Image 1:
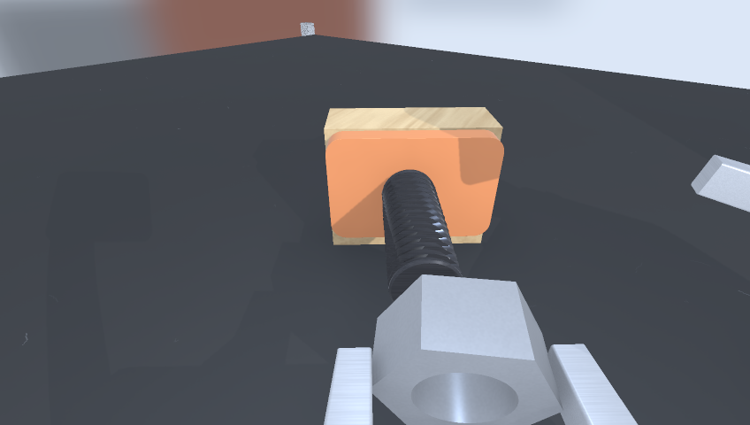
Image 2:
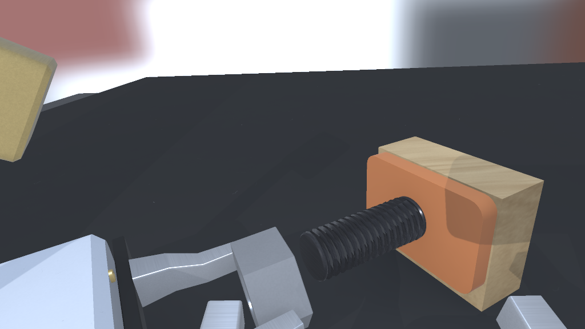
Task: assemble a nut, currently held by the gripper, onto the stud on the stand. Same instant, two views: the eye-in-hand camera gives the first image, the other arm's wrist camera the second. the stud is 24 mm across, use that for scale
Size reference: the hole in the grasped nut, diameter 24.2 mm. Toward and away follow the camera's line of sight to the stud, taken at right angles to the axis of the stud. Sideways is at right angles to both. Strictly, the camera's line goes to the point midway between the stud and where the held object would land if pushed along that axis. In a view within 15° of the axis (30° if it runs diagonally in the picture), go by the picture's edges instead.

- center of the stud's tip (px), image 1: (426, 290)
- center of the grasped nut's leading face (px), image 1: (457, 324)
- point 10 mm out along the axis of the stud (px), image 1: (431, 315)
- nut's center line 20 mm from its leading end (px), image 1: (463, 398)
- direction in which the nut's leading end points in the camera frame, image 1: [0.11, -0.62, 0.78]
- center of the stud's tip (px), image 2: (311, 257)
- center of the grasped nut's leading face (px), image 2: (292, 276)
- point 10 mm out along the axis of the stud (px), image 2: (291, 265)
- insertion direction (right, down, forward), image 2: [0.88, -0.25, 0.40]
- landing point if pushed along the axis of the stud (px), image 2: (318, 264)
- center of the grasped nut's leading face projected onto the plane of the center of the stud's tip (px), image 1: (448, 289)
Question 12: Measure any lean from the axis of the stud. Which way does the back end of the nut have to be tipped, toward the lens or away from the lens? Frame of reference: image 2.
Toward the lens
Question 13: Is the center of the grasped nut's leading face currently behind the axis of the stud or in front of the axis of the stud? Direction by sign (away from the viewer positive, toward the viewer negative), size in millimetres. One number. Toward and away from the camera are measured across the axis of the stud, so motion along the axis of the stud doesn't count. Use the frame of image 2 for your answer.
-5.3
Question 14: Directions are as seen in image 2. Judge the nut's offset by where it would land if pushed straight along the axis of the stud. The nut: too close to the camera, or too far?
Too close
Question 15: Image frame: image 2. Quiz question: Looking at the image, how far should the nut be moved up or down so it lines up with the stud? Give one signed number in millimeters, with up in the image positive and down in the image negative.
+4.3 mm
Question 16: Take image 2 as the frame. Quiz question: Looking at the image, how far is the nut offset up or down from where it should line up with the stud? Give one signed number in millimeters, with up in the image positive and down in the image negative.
-4.3 mm
